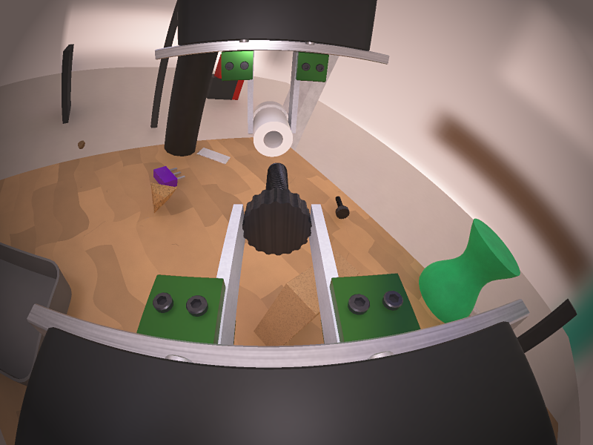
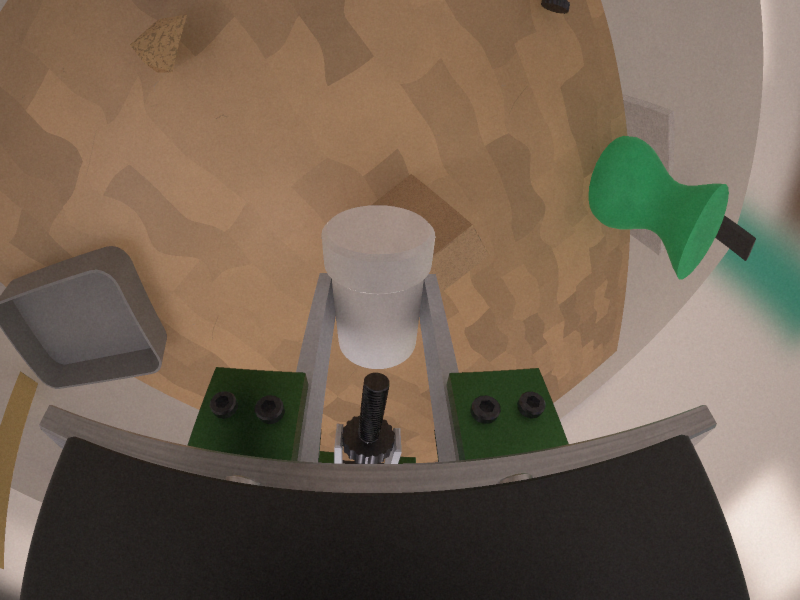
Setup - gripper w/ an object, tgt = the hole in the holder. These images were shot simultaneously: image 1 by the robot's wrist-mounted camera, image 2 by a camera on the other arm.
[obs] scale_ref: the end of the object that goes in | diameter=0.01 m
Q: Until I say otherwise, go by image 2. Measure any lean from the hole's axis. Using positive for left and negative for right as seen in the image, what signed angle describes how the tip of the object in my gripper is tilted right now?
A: -6°
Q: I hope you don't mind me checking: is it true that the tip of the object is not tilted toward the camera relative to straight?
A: Yes
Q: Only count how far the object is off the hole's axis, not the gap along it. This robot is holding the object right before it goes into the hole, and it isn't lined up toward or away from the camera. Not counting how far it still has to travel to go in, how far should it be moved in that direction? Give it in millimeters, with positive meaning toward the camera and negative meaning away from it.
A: +4 mm
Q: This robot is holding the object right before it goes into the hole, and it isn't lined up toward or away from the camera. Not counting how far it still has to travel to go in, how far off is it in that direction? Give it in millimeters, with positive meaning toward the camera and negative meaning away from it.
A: -4 mm
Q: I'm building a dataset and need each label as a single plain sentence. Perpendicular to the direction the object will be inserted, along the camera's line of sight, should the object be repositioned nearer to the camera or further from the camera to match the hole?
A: It should be repositioned nearer to the camera.
